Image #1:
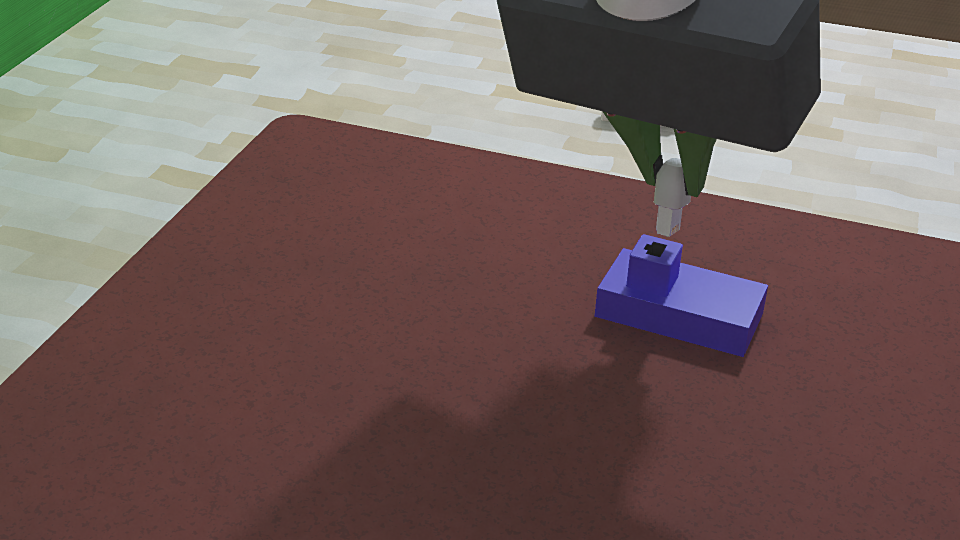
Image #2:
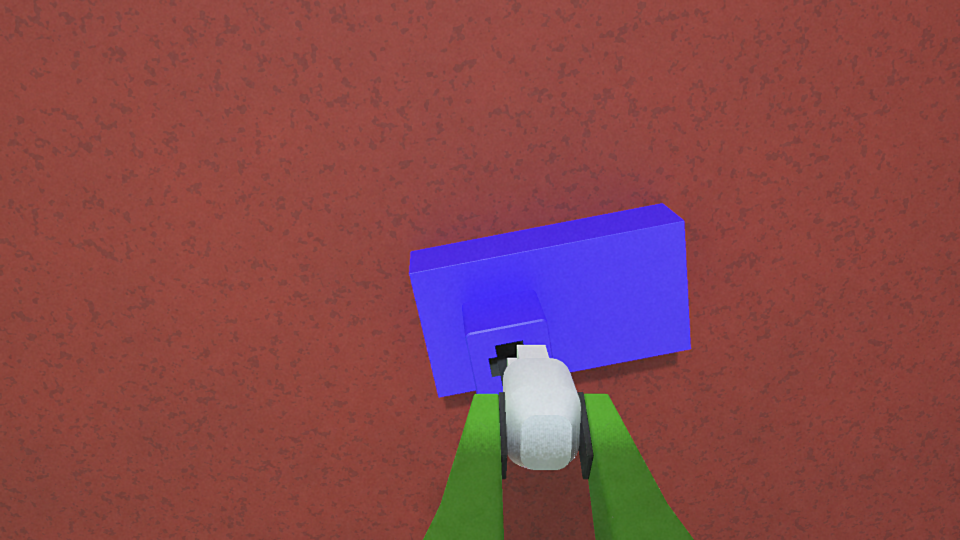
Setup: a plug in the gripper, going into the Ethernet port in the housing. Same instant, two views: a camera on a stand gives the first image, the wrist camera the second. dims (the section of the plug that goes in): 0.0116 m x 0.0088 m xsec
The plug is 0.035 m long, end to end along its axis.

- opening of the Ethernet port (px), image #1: [656, 249]
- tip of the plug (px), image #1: [668, 231]
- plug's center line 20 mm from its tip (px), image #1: [673, 192]
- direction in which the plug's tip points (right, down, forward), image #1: [-0.05, 0.91, 0.42]
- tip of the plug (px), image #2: [530, 367]
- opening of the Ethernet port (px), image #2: [512, 363]
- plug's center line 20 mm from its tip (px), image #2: [538, 405]
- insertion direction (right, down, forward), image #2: [-0.07, -0.38, 0.92]
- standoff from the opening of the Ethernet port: 9.0 mm
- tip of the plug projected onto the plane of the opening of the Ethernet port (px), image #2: [525, 348]
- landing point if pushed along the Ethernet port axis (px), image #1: [666, 247]

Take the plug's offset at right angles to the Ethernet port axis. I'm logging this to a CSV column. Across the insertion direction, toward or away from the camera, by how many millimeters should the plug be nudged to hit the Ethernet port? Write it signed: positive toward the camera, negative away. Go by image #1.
2.6

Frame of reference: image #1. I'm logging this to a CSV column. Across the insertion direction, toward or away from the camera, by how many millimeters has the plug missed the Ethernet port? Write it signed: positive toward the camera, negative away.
-2.6

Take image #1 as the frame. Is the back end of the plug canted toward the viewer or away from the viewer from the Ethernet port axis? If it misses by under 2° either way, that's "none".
away

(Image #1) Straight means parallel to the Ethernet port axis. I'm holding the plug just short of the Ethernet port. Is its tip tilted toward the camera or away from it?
Toward the camera.

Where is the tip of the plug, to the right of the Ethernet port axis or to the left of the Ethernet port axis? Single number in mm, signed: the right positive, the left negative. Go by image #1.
4.5

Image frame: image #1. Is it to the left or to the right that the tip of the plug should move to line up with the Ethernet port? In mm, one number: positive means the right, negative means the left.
-4.5

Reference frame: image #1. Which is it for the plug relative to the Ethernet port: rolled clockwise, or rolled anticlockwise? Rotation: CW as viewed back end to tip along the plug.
clockwise

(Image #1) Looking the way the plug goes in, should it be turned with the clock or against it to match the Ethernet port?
Against it

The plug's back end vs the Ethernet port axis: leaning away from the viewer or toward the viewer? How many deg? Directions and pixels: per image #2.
9° toward
